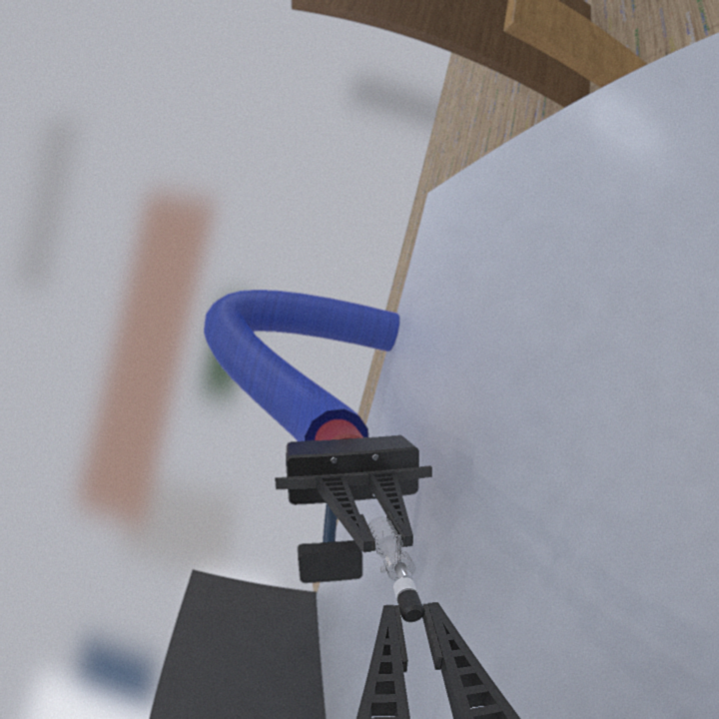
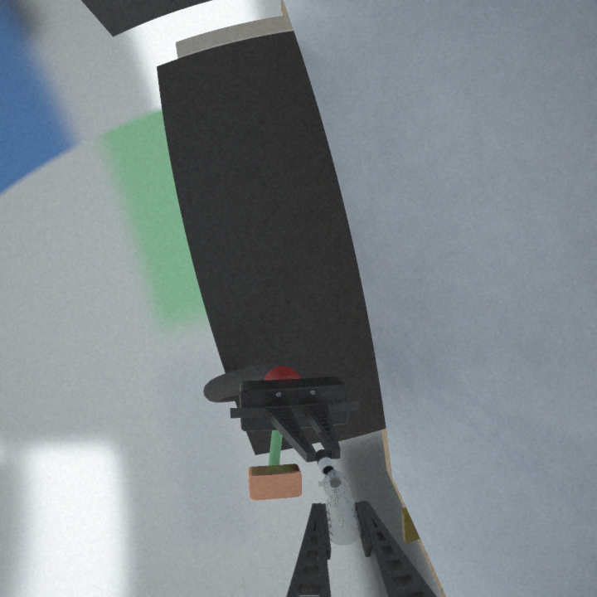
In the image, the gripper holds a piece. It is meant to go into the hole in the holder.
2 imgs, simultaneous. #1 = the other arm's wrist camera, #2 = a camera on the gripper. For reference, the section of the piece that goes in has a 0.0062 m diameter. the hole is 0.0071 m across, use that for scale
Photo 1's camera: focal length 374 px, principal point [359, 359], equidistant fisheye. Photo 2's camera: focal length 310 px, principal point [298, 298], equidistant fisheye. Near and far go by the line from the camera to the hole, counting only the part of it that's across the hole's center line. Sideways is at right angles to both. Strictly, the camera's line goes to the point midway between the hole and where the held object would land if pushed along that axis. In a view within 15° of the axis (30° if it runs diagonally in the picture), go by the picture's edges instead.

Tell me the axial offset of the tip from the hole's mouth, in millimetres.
4.6
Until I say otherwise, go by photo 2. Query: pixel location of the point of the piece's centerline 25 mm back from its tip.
[337, 496]
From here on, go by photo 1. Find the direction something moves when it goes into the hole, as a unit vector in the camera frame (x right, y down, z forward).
[0.07, 0.00, -1.00]
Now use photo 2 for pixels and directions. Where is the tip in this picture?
[333, 473]
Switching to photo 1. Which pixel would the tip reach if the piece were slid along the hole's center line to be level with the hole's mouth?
[408, 584]
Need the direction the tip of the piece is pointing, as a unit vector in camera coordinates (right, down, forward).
[0.18, 0.05, -0.98]
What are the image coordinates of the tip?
[406, 579]
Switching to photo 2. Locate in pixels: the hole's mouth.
[328, 470]
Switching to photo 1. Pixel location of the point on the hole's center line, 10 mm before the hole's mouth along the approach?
[400, 574]
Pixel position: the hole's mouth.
[403, 585]
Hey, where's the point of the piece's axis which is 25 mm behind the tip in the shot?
[393, 553]
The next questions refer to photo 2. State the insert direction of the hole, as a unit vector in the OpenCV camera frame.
[-0.11, 0.05, 0.99]
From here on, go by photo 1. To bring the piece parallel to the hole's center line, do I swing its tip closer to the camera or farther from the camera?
closer
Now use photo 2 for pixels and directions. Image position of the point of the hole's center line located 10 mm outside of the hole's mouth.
[331, 477]
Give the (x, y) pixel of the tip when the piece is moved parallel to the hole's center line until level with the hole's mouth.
[331, 470]
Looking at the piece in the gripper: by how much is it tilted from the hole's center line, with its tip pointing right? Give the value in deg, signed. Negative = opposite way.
7
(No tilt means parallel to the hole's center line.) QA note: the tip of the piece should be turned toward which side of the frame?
Left
